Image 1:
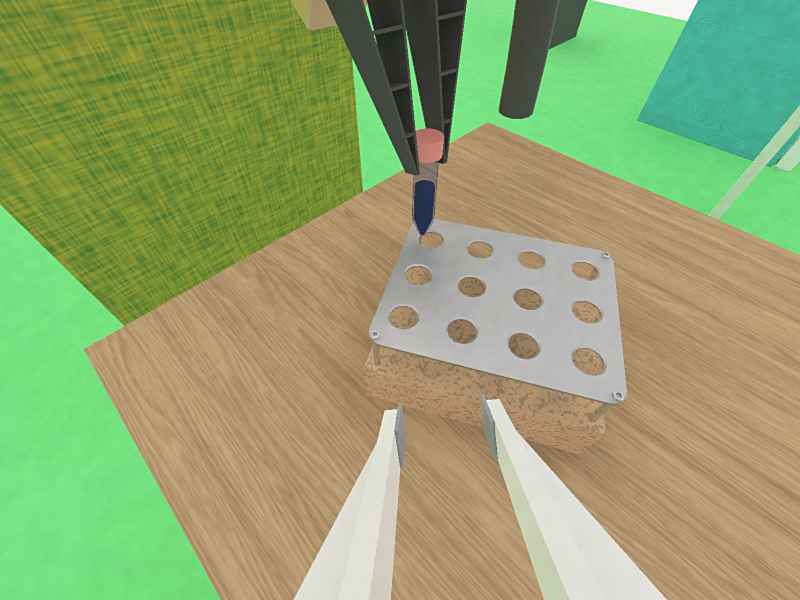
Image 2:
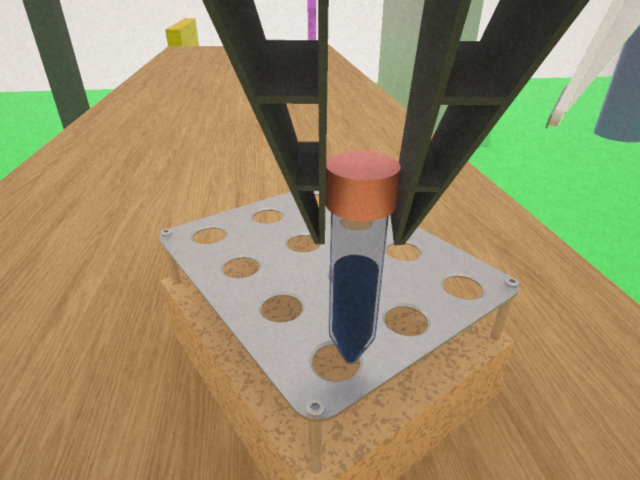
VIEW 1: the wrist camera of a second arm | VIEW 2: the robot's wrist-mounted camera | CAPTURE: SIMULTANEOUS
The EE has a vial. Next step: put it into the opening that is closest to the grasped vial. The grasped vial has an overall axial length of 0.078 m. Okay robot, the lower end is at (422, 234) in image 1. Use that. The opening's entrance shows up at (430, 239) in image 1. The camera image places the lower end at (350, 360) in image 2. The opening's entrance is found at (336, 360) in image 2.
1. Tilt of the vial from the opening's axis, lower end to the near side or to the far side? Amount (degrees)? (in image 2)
far side, 1.5°
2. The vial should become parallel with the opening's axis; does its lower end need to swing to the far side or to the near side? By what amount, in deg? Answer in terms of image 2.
near side, 1.5°
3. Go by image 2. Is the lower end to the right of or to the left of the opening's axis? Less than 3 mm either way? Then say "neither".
right
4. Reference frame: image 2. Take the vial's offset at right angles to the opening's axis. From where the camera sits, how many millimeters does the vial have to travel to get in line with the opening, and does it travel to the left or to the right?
5.5 mm, to the left
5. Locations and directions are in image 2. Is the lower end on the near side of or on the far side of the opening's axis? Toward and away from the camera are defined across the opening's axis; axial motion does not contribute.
near side
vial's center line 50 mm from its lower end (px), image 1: (425, 177)
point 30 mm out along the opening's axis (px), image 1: (433, 208)
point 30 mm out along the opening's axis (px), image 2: (338, 300)
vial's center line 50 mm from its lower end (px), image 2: (357, 250)
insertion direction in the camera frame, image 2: [0.00, 0.85, 0.53]
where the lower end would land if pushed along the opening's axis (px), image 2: (349, 368)
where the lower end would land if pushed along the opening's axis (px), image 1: (422, 238)
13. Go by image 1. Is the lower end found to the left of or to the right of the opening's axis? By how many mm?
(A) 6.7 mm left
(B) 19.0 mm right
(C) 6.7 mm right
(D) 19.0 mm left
A
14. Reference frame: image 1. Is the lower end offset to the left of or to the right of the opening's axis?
left
